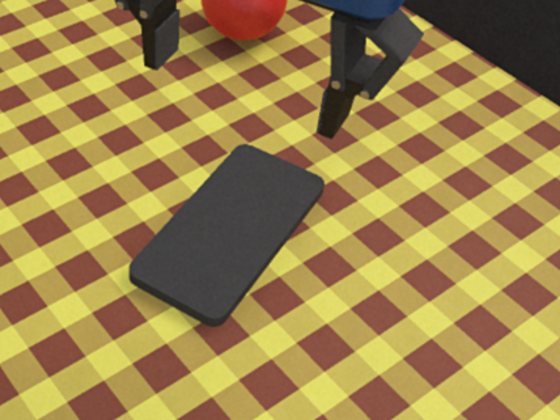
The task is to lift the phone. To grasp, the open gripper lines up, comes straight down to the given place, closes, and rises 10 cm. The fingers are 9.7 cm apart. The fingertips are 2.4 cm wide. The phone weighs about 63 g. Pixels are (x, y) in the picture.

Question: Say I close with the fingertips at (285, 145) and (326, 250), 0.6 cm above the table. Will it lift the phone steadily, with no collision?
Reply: No
